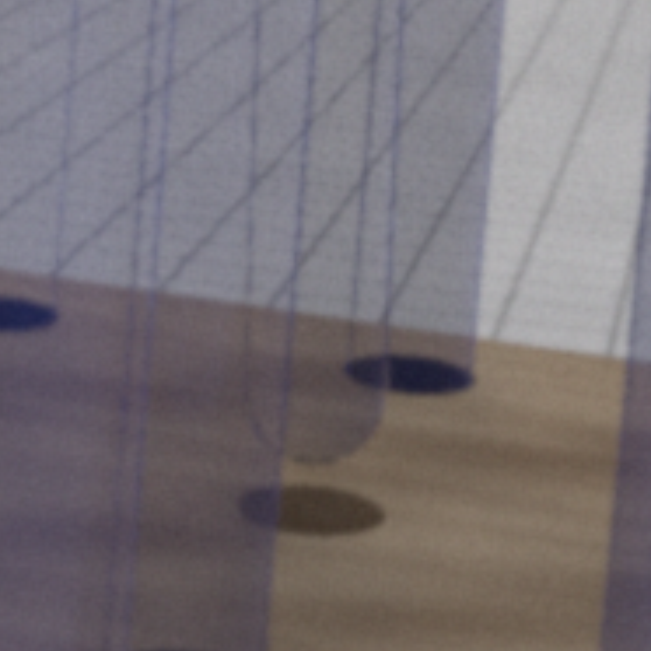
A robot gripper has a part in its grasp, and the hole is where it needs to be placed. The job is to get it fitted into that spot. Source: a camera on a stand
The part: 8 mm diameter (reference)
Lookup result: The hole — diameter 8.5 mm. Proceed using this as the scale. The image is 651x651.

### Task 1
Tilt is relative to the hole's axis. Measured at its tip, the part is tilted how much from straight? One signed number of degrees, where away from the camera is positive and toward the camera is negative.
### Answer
+8.6°
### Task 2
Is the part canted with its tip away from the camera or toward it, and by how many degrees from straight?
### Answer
Tip away from the camera, 8.6°
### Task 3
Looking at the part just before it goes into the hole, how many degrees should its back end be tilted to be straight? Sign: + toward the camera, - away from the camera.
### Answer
-8.6°
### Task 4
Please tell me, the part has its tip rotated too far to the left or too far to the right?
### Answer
Too far to the right.
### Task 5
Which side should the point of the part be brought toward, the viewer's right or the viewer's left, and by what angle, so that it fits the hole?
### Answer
The viewer's left, 2.1°
